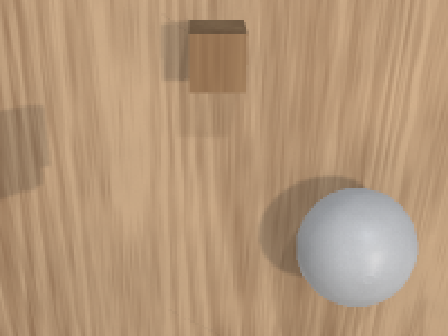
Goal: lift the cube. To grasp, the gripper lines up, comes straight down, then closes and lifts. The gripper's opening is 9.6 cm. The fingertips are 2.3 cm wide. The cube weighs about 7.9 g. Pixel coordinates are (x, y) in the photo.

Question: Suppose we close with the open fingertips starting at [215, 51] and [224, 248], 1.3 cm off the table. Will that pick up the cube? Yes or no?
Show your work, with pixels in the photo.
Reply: Way in: a finger hits the cube at [244, 55].
Answer: No
